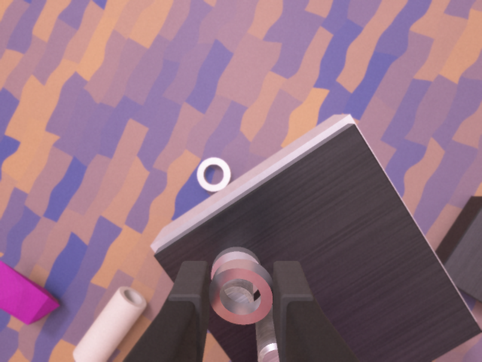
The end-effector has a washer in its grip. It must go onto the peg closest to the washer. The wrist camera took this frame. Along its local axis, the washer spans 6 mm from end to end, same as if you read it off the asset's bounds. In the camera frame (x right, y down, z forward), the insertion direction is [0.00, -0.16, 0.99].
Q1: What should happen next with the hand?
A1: Swing the washer's rear end 8° right and 9° closer to the camera, pivoting on its leading end. Shift the washer 2.2 mm left and 7.7 mm farther from the camera. Then slide it straight on.
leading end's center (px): (242, 286)
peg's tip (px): (235, 305)
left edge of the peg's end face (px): (221, 305)
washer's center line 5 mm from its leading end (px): (240, 295)
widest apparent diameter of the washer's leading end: 62 px
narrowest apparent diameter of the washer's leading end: 53 px
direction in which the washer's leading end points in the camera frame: [0.14, -0.30, 0.94]
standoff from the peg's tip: 2.1 mm
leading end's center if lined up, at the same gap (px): (235, 308)
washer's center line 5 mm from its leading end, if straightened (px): (242, 293)
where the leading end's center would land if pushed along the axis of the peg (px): (242, 283)
